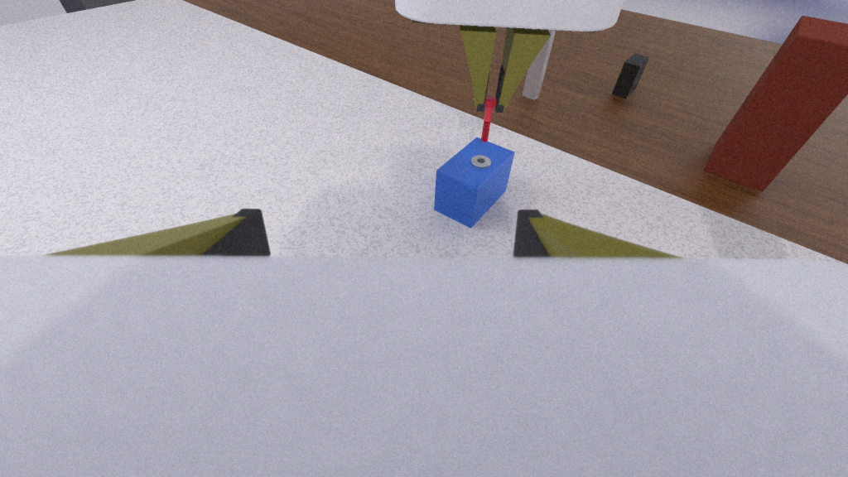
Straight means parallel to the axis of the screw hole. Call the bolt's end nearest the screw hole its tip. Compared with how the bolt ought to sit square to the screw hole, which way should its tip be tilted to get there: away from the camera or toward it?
Away from the camera
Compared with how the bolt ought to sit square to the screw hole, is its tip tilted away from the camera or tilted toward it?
Toward it
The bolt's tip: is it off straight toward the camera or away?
Toward, by 7°.
